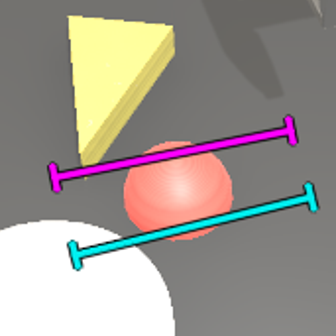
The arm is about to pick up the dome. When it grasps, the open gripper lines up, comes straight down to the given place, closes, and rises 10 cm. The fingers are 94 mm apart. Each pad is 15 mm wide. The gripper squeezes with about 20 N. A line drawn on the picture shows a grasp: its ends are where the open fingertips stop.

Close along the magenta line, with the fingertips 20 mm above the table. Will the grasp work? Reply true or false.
false
